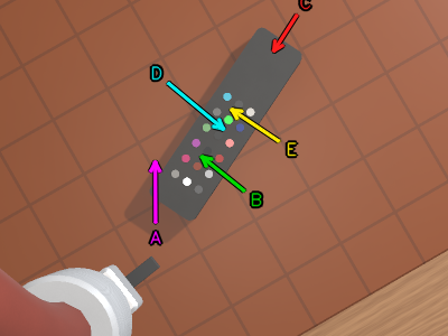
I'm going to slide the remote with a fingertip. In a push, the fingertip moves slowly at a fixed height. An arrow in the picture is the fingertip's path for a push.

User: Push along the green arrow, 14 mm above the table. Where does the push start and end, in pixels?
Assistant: From [243, 190] to [202, 156]

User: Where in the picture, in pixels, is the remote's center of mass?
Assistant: [226, 124]

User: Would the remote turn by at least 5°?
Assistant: Yes
